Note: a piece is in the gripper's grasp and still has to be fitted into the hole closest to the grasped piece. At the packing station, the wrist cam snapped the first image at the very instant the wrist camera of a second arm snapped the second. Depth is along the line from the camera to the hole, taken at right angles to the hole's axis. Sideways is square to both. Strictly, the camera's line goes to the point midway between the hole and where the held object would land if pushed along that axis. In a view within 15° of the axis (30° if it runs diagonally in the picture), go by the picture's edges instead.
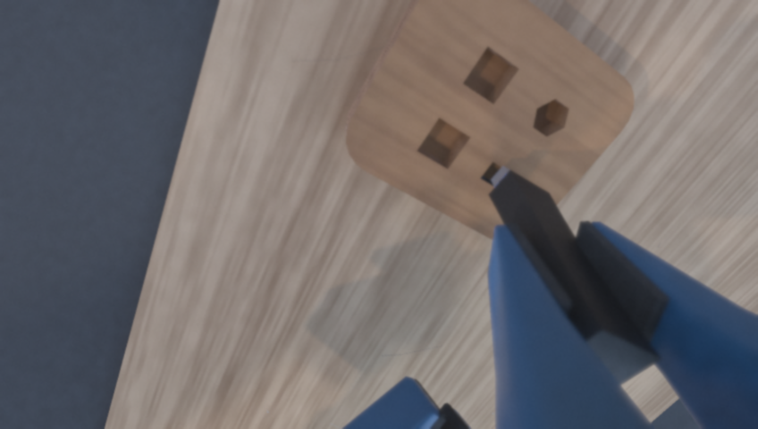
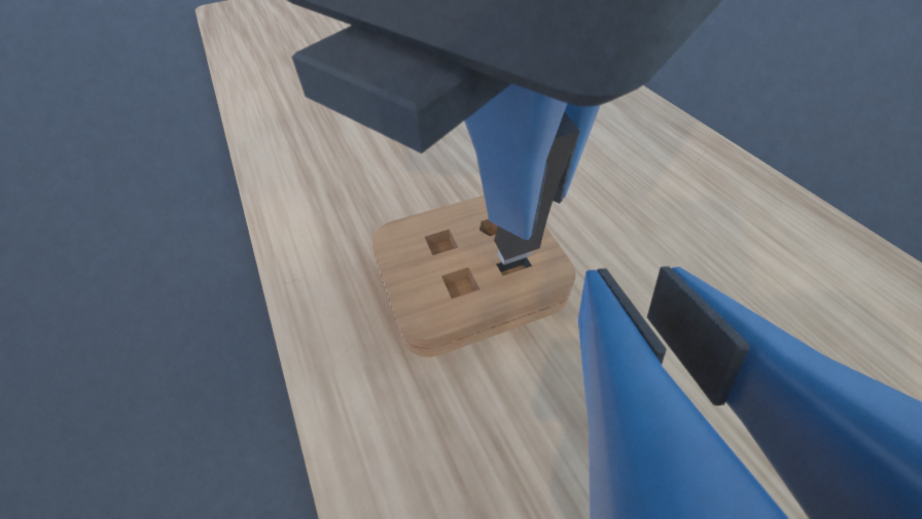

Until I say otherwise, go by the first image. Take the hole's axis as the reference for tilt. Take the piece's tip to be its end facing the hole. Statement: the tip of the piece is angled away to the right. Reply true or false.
true
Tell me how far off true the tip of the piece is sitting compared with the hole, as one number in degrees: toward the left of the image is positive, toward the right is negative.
-7.3°
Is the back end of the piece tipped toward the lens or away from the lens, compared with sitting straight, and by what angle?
Away from the lens, 1.7°
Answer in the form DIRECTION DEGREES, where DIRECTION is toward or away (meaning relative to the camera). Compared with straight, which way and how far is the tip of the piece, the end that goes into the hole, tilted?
toward 1.7
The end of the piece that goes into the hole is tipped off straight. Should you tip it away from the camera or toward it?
away
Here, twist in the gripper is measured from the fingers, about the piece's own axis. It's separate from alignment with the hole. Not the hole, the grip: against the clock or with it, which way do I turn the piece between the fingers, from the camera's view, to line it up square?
against
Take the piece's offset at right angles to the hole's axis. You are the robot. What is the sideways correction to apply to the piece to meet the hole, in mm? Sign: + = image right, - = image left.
-2 mm
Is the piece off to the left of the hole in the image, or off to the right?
It's off to the right.
